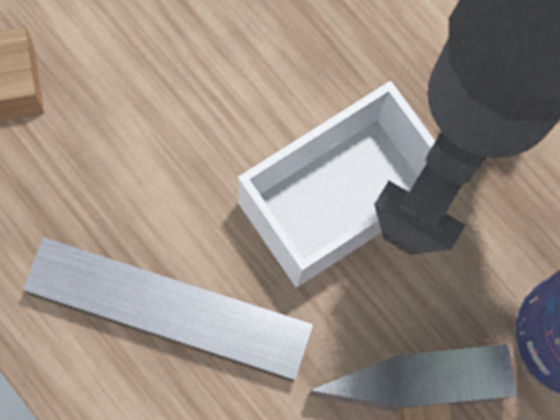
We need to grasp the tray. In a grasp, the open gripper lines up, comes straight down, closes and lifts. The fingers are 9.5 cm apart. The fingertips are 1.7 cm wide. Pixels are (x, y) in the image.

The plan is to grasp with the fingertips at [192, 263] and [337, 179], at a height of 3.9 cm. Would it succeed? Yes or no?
Yes
